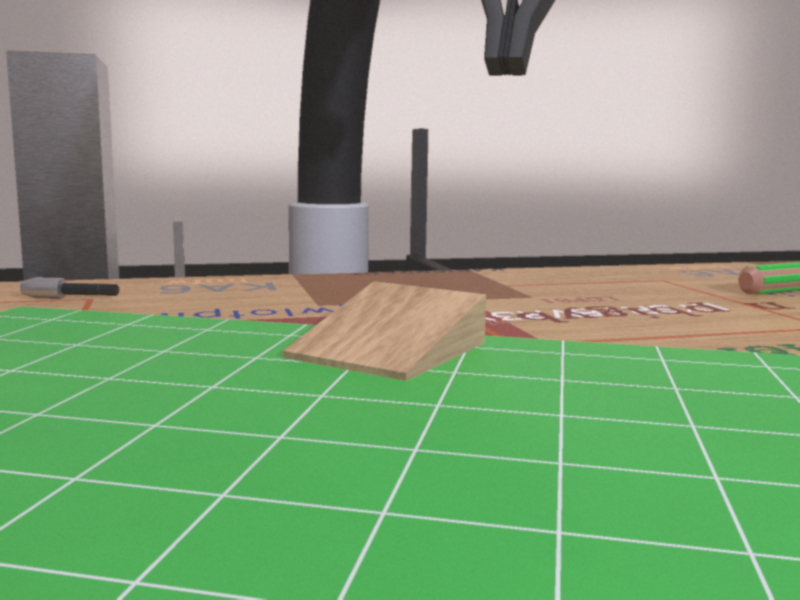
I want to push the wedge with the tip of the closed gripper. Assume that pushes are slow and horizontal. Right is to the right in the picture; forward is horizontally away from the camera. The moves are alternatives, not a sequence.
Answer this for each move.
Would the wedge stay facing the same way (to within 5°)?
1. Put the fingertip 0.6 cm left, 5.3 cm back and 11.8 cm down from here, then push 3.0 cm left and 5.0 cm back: No
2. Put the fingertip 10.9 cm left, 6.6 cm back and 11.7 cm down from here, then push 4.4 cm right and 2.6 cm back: Yes
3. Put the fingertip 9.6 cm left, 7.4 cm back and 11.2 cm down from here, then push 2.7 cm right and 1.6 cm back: Yes
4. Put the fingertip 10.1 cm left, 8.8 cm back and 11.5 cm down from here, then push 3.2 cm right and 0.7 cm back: Yes
